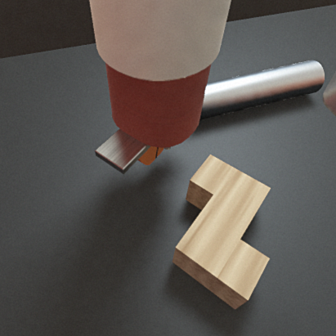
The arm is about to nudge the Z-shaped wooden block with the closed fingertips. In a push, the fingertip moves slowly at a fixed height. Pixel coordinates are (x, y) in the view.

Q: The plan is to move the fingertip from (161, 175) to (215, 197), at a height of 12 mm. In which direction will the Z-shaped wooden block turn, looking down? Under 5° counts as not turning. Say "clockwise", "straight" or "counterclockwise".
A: clockwise
